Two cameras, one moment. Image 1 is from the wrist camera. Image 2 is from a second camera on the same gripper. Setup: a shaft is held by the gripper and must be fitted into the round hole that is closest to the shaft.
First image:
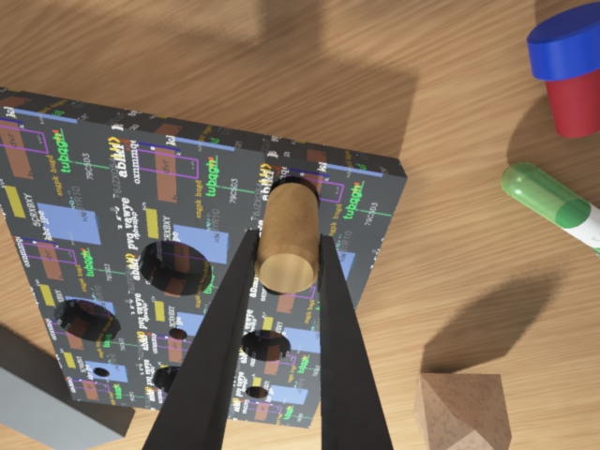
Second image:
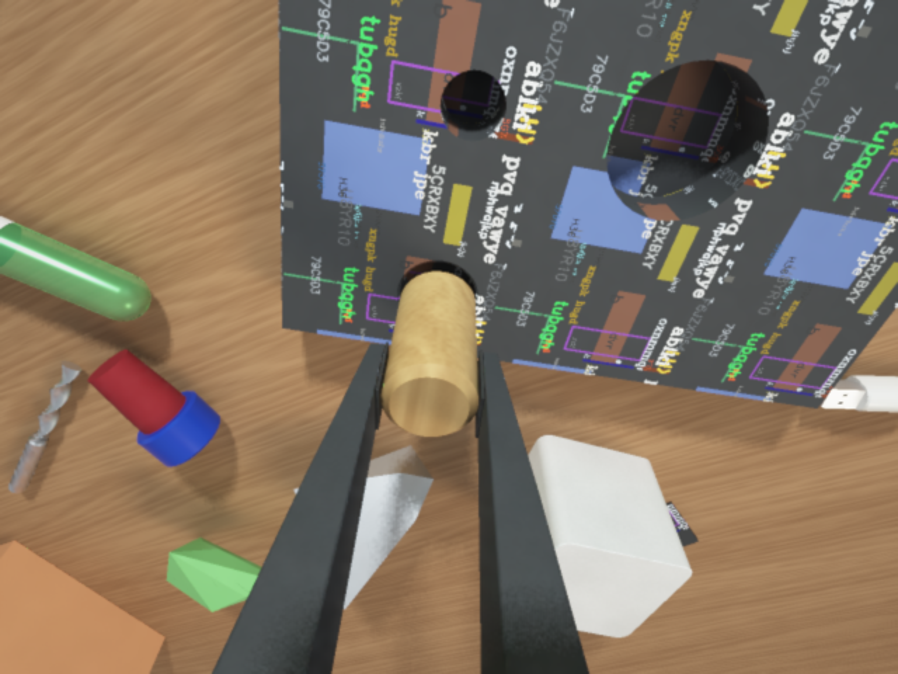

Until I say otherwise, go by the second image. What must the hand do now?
It's lined up and straight, so guide it straight in.
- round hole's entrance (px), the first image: [293, 199]
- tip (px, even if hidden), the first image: [292, 202]
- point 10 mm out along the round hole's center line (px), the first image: [292, 212]
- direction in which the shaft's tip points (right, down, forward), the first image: [0.03, -0.57, 0.82]
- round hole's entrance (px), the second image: [437, 297]
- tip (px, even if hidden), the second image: [438, 301]
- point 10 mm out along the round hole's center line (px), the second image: [436, 316]
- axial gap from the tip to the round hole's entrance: 2.5 mm
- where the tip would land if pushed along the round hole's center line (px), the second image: [438, 297]
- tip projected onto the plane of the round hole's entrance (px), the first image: [292, 199]
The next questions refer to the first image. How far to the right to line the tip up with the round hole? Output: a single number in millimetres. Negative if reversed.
0.2
